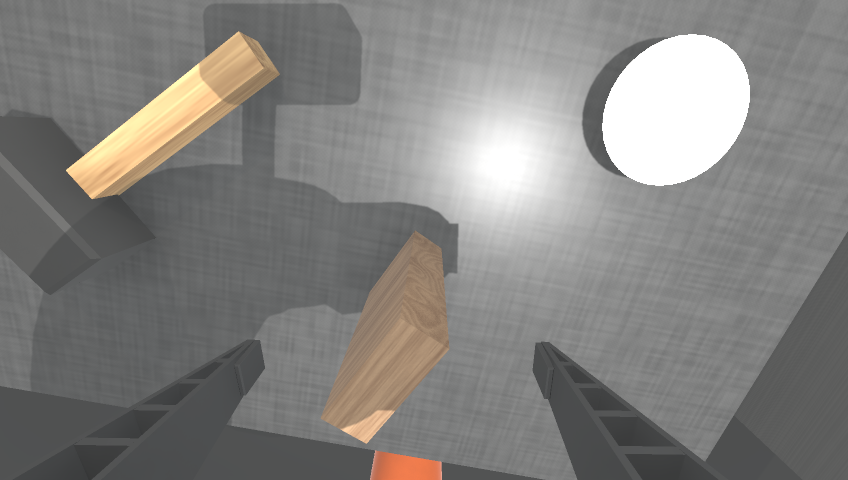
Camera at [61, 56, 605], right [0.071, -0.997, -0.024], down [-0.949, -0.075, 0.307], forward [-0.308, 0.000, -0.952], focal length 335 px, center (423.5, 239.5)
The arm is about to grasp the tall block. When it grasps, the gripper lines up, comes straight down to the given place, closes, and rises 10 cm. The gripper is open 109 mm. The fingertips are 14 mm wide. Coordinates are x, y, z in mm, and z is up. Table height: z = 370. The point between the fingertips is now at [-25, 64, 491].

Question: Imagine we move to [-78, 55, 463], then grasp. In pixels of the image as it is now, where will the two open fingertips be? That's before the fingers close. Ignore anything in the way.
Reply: [312, 404] and [516, 407]

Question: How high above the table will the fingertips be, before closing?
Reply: 93 mm

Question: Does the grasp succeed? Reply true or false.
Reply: false
